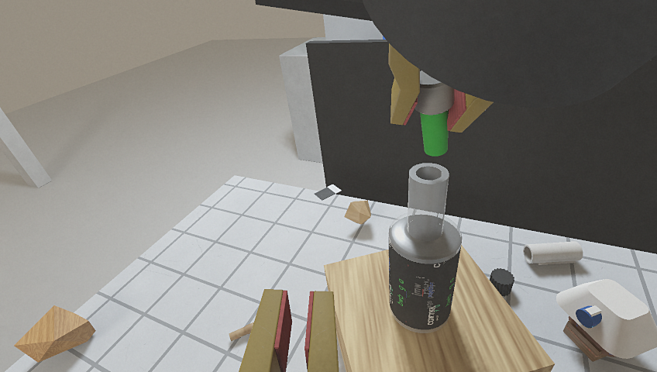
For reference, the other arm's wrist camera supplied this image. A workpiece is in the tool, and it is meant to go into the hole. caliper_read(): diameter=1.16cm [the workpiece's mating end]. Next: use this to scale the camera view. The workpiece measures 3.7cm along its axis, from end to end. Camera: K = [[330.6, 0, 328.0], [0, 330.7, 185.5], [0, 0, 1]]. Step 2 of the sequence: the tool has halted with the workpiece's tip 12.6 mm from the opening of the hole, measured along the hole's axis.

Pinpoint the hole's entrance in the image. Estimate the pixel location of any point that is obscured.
(428,173)
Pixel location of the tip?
(435,149)
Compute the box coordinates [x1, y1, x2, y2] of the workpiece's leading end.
[424, 142, 447, 156]
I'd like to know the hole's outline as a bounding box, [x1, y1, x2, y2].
[415, 166, 441, 180]
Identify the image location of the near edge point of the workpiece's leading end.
(435,156)
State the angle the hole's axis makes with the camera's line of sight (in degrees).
57
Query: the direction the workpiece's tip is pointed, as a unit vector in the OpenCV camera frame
[0.25, 0.71, 0.66]
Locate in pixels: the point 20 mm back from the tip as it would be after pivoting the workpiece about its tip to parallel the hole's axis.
(439,108)
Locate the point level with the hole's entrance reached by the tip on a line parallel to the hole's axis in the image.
(434,171)
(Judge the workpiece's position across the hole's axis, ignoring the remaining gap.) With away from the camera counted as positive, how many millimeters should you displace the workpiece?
-2 mm
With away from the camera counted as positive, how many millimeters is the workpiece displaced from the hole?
2 mm
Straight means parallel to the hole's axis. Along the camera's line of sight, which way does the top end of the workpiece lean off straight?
Toward the camera
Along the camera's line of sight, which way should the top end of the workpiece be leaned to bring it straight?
Away from the camera
